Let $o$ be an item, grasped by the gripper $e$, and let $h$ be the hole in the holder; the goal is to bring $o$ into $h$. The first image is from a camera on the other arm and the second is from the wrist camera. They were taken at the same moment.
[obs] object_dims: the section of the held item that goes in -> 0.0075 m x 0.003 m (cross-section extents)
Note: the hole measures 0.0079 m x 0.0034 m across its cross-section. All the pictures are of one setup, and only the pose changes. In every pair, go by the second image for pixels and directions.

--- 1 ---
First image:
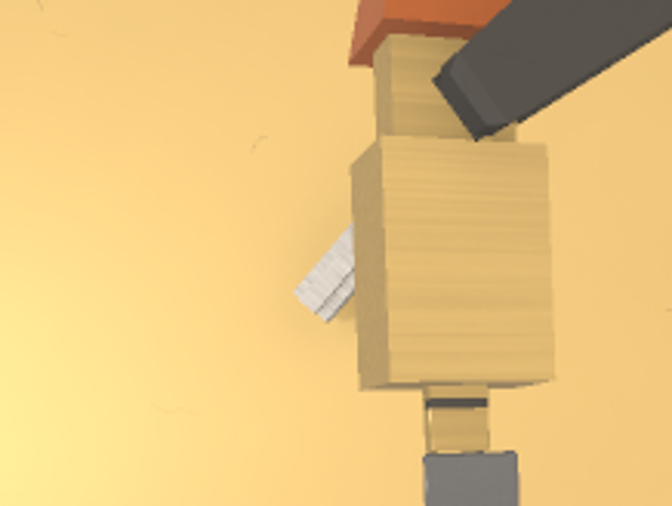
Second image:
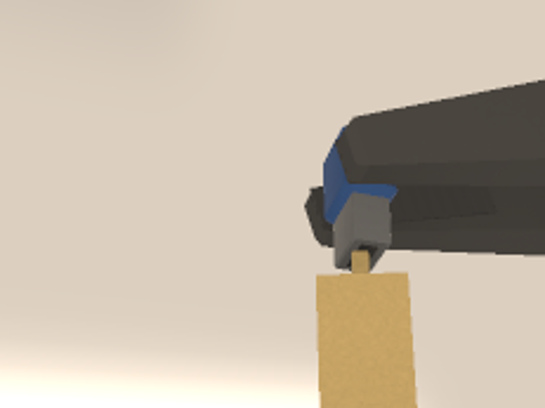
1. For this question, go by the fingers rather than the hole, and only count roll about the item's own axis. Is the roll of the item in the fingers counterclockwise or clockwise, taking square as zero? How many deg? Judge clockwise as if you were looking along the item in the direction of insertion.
clockwise, 2 degrees
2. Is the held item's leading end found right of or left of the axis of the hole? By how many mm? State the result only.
0 mm

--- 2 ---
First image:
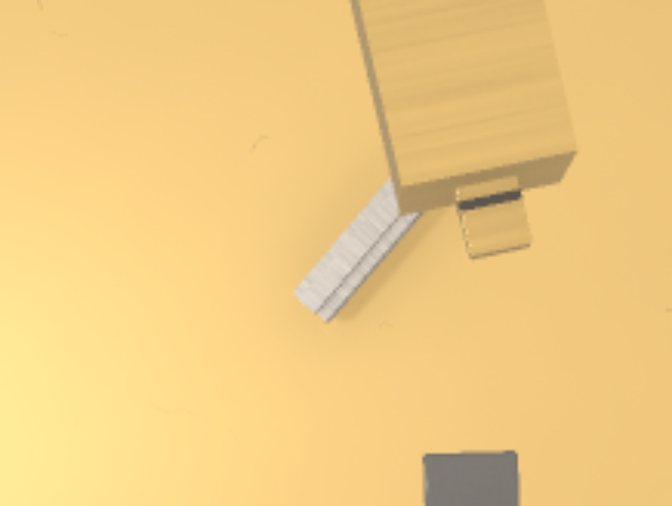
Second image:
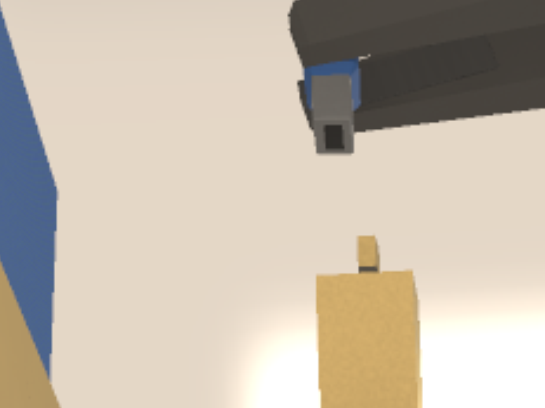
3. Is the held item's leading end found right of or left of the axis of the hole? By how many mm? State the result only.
right, 5 mm

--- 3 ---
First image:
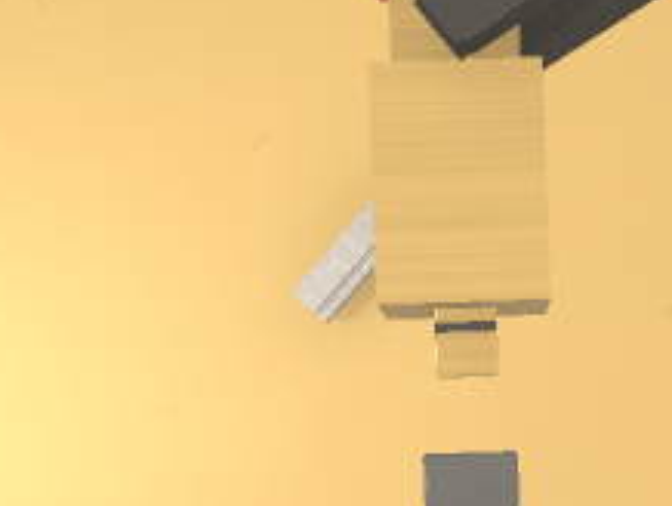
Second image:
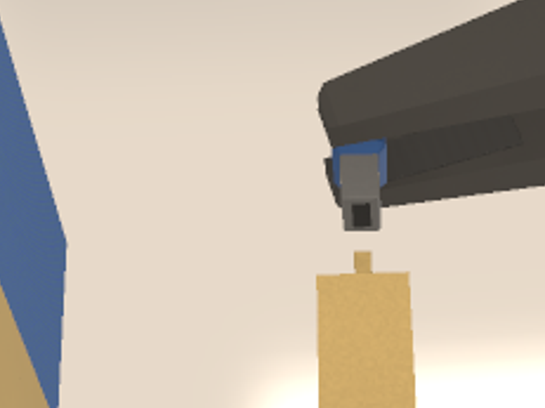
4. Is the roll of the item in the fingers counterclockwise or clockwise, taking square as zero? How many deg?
0 degrees
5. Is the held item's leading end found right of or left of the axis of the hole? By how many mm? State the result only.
0 mm

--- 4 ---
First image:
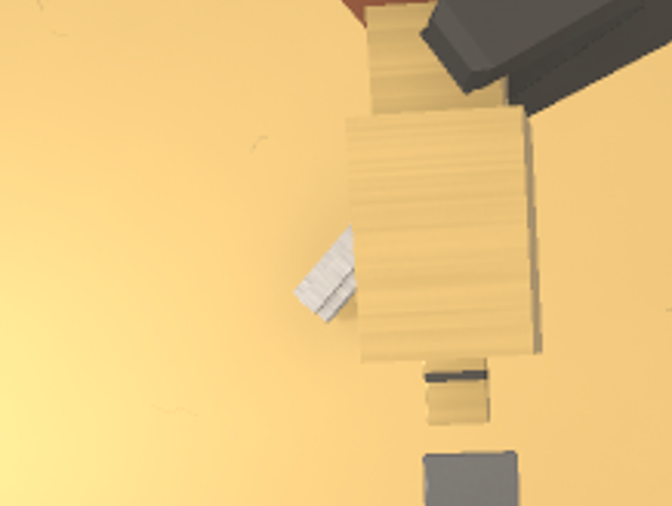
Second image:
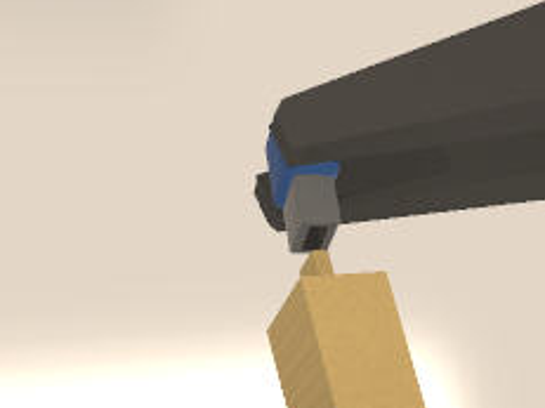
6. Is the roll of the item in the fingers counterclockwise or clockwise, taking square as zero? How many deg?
clockwise, 23 degrees
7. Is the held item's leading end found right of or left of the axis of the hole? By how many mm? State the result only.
left, 1 mm

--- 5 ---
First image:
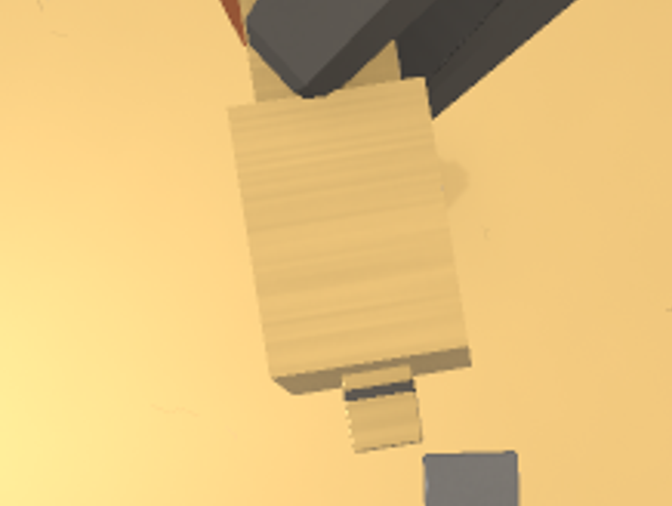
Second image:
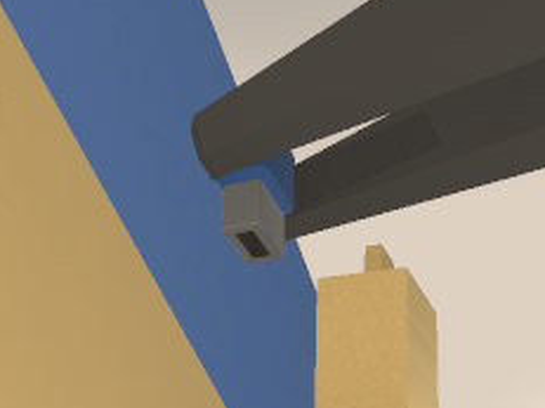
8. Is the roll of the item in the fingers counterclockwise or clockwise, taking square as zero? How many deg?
counterclockwise, 16 degrees
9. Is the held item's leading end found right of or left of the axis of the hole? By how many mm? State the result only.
right, 22 mm

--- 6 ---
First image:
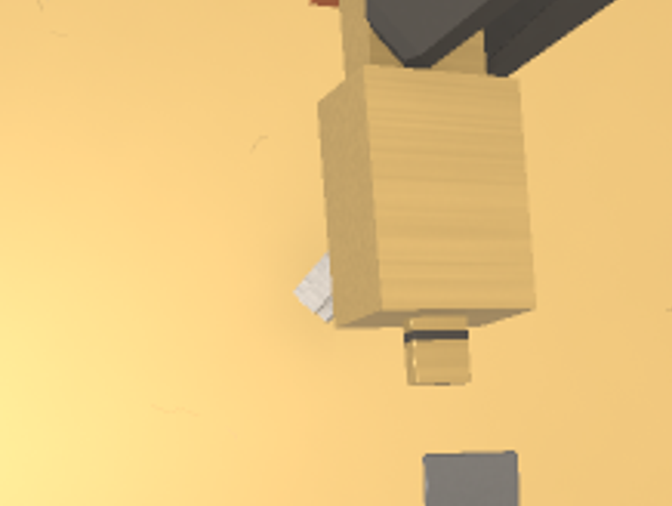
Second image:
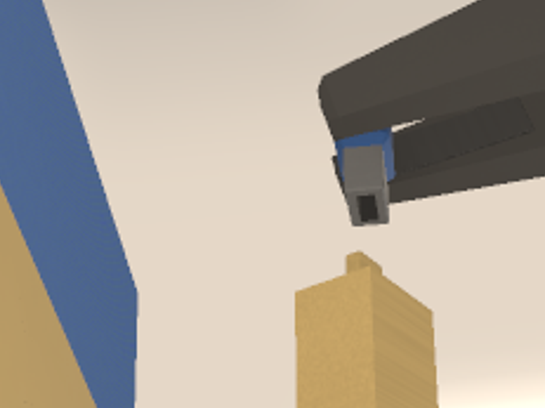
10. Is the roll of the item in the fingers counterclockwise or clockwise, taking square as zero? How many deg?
counterclockwise, 32 degrees
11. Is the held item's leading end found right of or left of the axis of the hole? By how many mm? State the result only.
left, 1 mm
